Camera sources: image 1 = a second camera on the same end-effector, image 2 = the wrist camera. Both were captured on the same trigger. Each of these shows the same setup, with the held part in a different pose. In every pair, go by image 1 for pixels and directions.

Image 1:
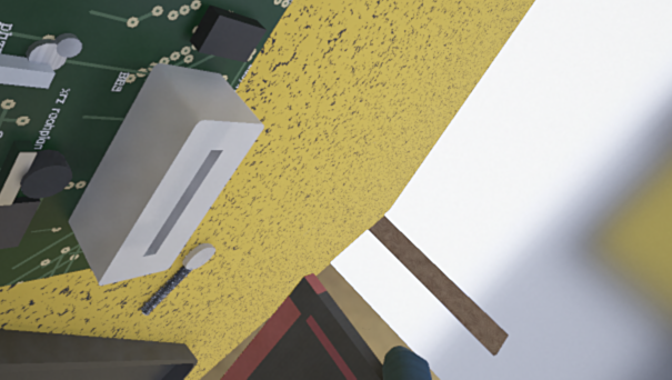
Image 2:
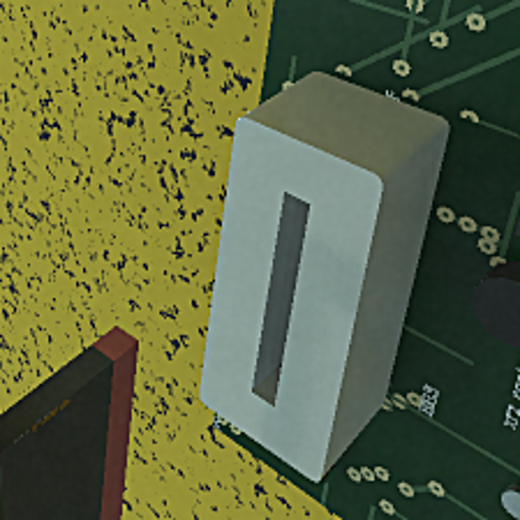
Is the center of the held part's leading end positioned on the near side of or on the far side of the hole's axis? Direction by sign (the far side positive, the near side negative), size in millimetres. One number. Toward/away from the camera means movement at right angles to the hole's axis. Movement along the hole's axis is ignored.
0.0
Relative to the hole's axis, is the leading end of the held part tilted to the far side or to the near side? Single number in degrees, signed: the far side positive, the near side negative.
0
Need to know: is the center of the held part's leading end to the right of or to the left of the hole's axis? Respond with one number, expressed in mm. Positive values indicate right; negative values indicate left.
0.0
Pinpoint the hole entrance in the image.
[181, 205]

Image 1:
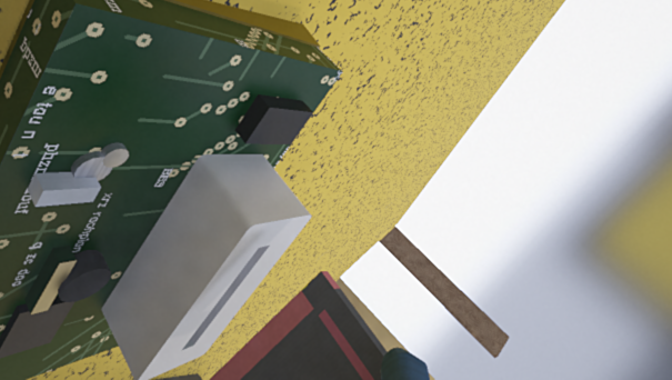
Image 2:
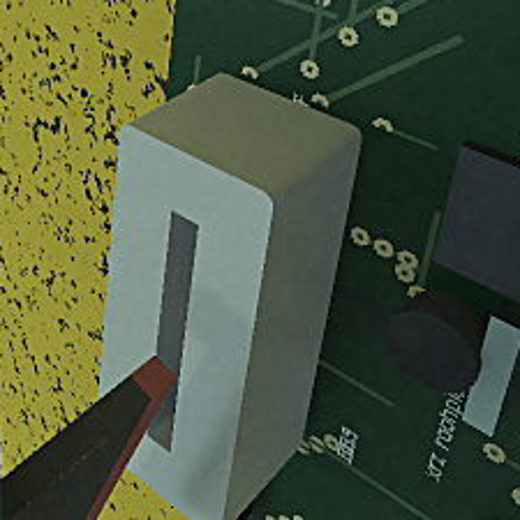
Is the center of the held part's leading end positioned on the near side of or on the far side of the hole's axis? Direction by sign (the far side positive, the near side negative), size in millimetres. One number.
-4.9
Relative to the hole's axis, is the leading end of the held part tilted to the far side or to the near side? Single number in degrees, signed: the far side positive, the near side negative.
-1
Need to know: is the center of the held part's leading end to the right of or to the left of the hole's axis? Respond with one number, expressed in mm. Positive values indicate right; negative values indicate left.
2.6
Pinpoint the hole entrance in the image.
[224, 299]
